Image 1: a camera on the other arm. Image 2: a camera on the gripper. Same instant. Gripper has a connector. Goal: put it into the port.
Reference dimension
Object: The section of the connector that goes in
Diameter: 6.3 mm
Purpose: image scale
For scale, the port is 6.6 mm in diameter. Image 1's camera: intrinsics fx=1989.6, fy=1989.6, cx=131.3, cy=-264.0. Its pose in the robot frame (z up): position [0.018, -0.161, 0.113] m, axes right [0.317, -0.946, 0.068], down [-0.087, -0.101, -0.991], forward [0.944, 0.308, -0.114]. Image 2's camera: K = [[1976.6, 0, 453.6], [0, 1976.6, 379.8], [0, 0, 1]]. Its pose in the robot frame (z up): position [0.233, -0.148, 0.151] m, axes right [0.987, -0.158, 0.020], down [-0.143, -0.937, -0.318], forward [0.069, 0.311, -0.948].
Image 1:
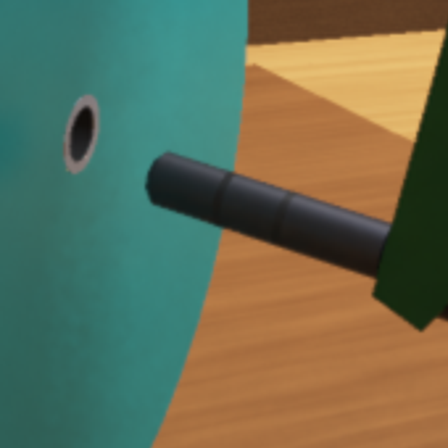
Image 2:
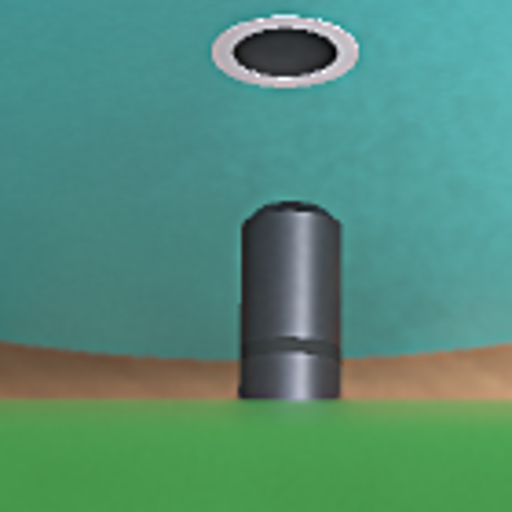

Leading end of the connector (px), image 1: (154, 175)
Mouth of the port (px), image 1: (81, 133)
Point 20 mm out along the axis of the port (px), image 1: (238, 167)
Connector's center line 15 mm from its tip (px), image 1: (271, 214)
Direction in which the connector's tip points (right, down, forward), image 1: [-0.88, -0.19, 0.44]
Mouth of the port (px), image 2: (285, 52)
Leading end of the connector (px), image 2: (292, 212)
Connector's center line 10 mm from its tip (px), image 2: (290, 365)
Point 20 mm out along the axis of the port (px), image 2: (290, 350)
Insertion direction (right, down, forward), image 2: [-0.04, -0.95, 0.32]
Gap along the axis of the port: 10 mm
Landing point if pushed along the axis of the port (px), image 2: (290, 75)
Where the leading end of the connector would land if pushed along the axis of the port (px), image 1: (80, 159)
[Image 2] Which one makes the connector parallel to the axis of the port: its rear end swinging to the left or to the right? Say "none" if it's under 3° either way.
none
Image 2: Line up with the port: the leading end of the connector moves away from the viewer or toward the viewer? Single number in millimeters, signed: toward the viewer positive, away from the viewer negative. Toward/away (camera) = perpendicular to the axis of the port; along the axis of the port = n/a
3
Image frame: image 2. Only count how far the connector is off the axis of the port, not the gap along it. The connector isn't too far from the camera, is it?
Yes, it is.
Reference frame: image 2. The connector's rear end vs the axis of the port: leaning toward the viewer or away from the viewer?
Away
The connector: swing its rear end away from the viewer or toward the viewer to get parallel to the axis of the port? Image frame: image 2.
Toward
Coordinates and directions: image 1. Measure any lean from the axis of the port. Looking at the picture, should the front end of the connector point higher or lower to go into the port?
lower
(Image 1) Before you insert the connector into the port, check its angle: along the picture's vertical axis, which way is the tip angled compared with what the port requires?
Up
